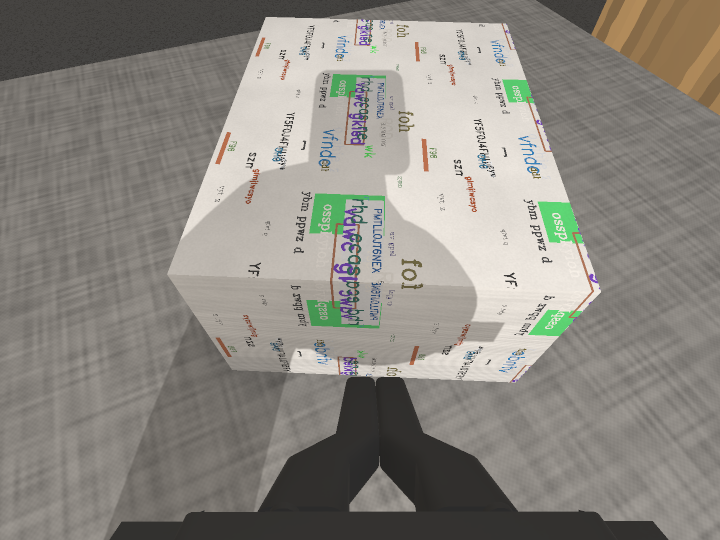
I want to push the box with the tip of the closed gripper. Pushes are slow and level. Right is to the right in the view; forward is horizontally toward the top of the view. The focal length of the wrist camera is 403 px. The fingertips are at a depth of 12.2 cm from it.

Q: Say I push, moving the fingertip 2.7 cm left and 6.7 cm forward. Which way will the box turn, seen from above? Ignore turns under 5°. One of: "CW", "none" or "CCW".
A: CW

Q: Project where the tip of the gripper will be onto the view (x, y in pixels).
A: (304, 227)

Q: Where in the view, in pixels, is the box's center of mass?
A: (379, 183)

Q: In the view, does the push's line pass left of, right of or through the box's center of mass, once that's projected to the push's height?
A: Left of it
